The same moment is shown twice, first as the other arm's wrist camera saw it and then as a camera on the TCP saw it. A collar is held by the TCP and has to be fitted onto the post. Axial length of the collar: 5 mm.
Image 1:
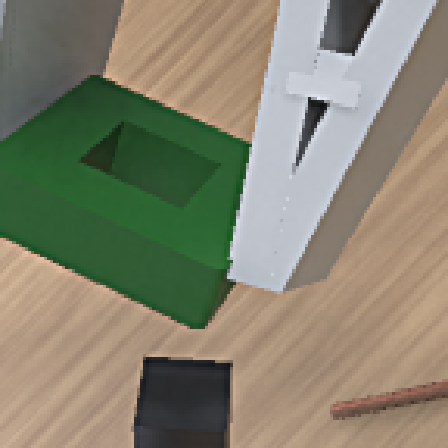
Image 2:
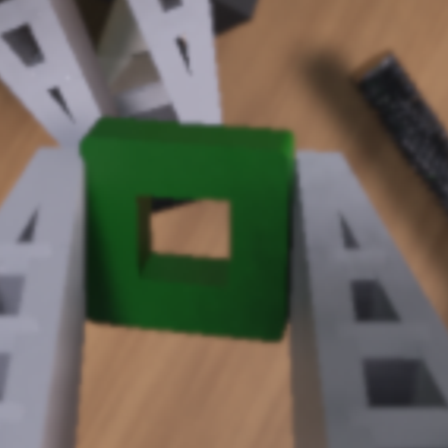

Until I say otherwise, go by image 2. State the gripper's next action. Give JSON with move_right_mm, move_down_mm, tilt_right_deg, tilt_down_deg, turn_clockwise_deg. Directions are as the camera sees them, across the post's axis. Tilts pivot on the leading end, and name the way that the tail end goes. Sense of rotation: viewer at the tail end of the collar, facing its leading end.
{"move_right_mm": -3.7, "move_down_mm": -0.5, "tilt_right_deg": 12, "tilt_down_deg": -14, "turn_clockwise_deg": -17}

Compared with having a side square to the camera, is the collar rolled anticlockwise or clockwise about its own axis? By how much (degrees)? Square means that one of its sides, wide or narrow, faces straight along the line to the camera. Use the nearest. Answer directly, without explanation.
23° anticlockwise

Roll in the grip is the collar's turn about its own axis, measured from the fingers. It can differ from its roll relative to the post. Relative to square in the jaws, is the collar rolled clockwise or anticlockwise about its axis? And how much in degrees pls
2° anticlockwise

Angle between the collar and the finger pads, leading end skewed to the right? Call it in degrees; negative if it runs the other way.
12
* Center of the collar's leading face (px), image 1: [133, 223]
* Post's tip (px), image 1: [183, 393]
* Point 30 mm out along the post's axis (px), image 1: [178, 50]
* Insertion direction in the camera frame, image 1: [0.01, 0.70, 0.71]
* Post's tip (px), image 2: [156, 176]
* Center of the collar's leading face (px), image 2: [195, 214]
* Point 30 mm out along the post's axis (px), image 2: [142, 250]
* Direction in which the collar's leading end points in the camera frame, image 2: [0.20, -0.30, 0.94]
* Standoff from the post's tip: 15 mm
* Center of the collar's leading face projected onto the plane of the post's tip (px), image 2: [195, 181]
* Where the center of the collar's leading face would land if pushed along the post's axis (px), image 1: [142, 374]

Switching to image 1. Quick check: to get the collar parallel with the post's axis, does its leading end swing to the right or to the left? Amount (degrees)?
17° right

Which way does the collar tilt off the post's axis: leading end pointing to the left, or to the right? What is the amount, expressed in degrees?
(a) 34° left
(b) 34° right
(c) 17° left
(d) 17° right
c
